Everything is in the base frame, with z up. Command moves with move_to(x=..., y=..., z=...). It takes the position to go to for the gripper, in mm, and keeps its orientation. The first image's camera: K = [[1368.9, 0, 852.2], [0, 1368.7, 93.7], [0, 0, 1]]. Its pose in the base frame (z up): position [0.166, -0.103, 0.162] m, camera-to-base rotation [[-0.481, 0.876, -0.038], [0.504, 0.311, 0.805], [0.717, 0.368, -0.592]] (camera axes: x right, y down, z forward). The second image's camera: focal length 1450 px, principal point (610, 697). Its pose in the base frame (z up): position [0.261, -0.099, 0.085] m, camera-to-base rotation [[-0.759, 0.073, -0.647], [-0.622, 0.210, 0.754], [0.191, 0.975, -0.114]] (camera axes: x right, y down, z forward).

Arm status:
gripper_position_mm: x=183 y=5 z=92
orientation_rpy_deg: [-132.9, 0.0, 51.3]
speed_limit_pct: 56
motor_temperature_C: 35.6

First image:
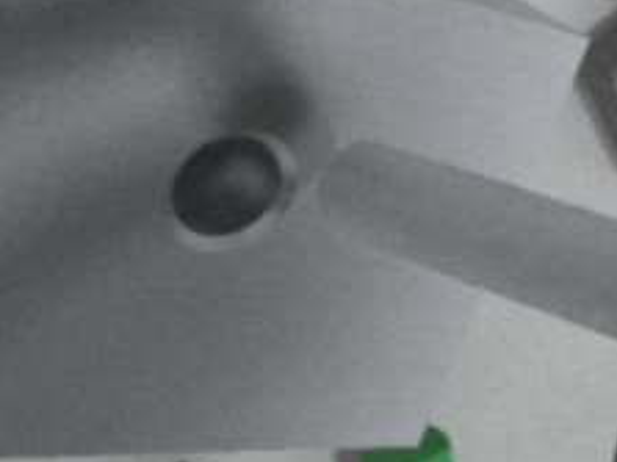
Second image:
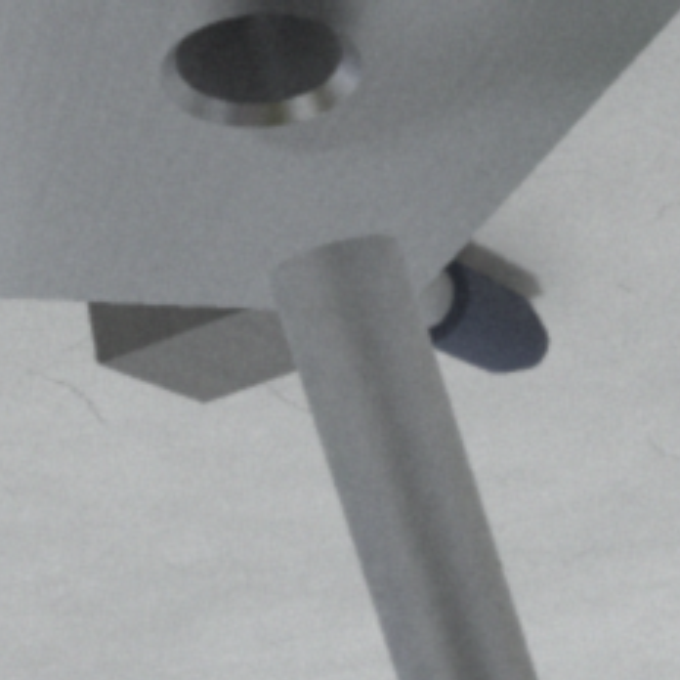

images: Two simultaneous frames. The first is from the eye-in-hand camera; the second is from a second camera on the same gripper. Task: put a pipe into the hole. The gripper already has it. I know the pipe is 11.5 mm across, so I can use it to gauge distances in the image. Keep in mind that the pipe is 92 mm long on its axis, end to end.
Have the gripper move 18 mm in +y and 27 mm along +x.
move_to(x=210, y=23, z=92)
